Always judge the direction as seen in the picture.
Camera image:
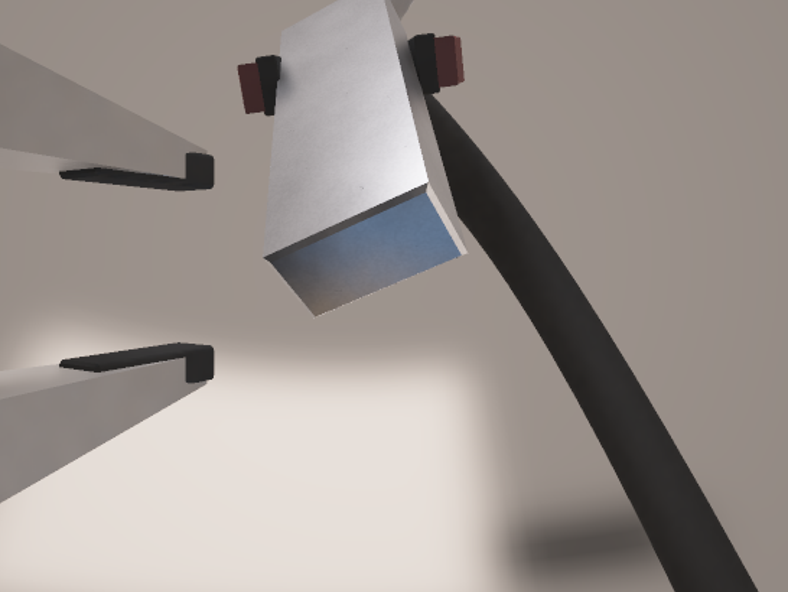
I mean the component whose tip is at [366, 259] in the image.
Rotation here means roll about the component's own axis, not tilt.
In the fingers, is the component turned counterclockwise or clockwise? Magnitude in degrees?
Counterclockwise, 21°
